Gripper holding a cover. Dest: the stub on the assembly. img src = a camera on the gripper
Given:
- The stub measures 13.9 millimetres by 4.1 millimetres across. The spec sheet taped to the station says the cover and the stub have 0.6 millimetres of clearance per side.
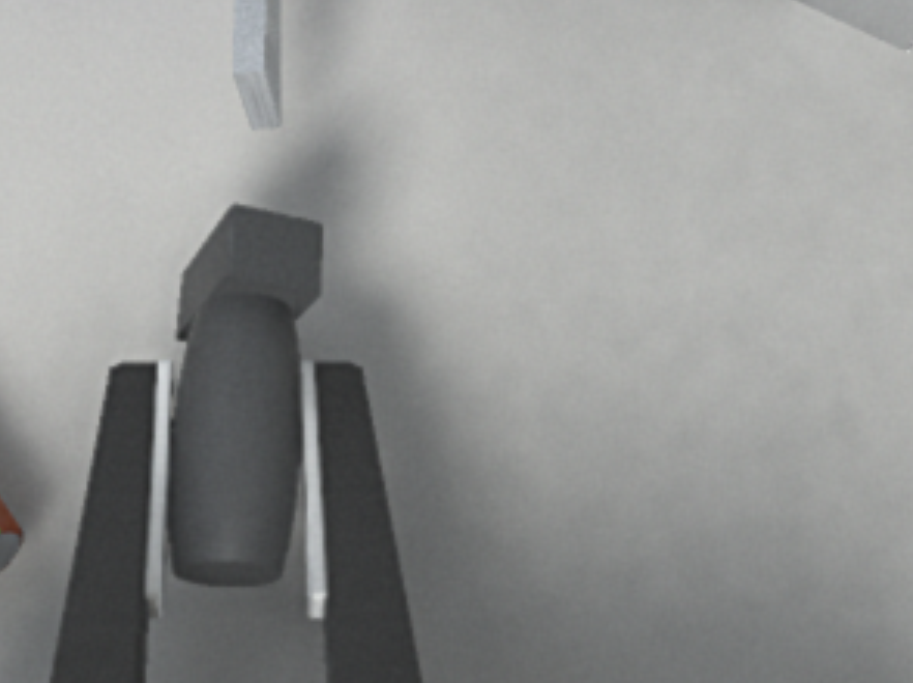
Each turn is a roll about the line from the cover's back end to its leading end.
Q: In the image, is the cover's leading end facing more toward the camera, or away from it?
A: away
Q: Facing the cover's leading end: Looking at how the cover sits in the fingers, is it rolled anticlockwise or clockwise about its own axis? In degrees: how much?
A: anticlockwise, 19°
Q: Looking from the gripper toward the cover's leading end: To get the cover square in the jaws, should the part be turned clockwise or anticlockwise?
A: anticlockwise
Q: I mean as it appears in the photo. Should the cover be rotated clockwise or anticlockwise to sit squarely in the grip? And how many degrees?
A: anticlockwise, 19°
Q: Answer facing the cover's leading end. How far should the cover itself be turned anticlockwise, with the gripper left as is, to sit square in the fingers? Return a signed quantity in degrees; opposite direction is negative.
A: -19
